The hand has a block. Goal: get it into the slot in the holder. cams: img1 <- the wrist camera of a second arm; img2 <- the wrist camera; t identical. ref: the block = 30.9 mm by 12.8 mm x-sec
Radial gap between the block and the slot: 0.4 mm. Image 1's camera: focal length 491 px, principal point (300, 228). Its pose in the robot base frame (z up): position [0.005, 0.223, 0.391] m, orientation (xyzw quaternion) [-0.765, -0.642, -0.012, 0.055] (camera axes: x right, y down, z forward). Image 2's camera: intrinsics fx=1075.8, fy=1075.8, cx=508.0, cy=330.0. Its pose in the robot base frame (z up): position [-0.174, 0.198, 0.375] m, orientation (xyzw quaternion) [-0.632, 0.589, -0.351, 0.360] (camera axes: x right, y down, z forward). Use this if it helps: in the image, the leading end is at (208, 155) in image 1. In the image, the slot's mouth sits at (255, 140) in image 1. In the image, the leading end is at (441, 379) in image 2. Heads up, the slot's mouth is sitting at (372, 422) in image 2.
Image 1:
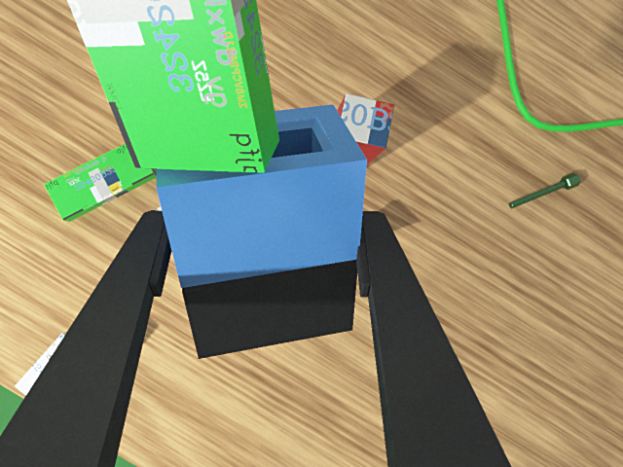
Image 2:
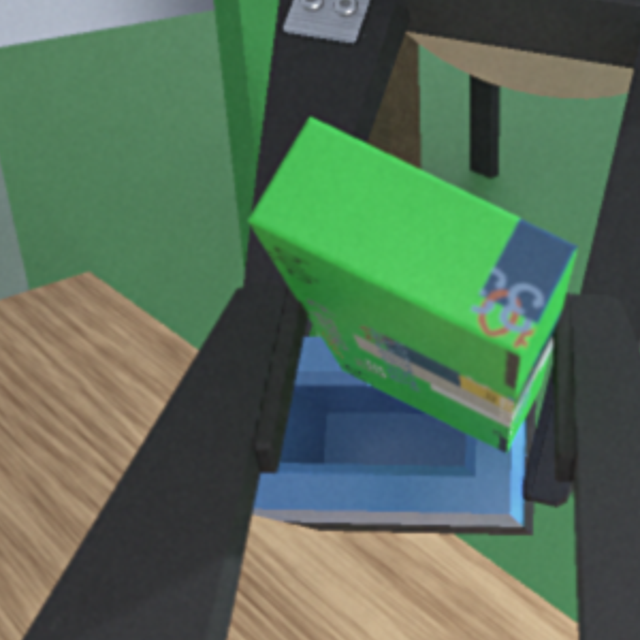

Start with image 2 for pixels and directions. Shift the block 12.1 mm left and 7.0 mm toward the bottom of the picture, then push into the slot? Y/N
No. Tilt the block's rear end 6° left, pivoting on its leading end. Twist it 25° counterclockwise, as seen from its rear end. Then make that move, and guide it straight in.
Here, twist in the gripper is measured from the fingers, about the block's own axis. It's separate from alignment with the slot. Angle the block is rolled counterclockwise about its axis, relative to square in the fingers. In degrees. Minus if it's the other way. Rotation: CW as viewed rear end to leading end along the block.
-25
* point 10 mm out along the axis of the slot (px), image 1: (252, 103)
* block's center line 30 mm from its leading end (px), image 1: (170, 21)
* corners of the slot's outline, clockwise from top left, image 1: (189, 135), (311, 120), (324, 146), (191, 163)
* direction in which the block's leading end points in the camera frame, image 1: [0.12, 0.75, 0.65]
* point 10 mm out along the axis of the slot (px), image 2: (359, 413)
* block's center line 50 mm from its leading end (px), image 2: (426, 299)
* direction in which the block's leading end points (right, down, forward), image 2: [-0.02, 0.24, 0.97]
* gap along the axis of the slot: 1.8 mm
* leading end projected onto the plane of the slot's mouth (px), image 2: (443, 381)
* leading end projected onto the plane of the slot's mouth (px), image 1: (209, 162)
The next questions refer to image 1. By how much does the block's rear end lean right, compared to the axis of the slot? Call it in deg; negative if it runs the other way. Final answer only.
-6
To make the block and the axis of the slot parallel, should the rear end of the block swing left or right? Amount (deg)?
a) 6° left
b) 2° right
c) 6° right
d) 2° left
c
